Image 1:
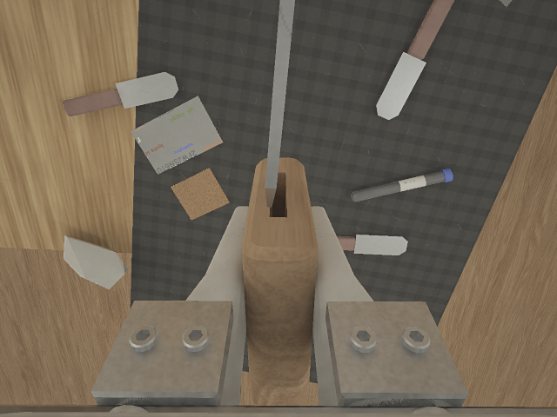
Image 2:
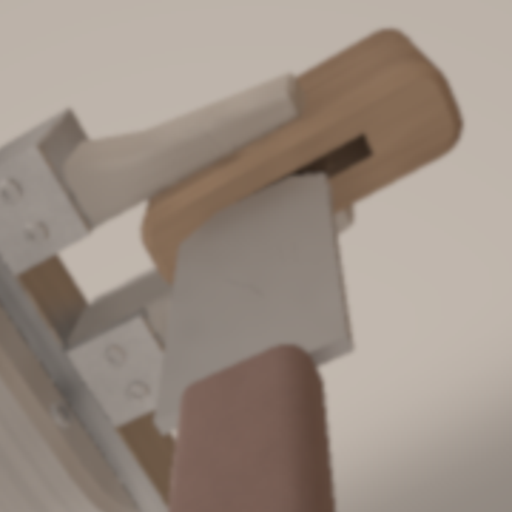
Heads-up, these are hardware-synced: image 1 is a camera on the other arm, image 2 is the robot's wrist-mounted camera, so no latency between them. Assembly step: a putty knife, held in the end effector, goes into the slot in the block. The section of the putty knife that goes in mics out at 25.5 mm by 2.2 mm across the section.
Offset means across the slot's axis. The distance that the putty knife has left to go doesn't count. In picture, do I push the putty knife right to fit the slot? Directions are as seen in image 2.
Yes

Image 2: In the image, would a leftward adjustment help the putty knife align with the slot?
No

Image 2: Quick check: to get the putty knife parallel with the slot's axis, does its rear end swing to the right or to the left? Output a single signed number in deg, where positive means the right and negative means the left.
0.7

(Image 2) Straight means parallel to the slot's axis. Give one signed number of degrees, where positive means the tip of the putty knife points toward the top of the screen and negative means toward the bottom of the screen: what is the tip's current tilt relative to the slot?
6.2

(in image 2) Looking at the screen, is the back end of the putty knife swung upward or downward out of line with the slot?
downward

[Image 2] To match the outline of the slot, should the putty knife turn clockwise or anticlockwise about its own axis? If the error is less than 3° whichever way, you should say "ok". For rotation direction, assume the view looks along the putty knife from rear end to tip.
ok

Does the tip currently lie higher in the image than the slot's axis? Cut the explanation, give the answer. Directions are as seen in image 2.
No
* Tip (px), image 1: (270, 193)
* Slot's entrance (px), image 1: (278, 191)
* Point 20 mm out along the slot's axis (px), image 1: (278, 113)
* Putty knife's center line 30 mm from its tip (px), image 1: (283, 57)
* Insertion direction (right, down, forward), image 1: [0.00, 0.89, 0.46]
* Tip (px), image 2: (253, 197)
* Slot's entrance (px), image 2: (293, 184)
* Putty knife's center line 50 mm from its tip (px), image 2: (252, 339)
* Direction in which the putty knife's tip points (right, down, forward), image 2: [0.00, -0.61, 0.80]
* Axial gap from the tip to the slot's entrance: 3 mm
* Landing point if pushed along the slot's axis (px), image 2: (253, 193)
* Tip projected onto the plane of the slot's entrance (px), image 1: (270, 203)
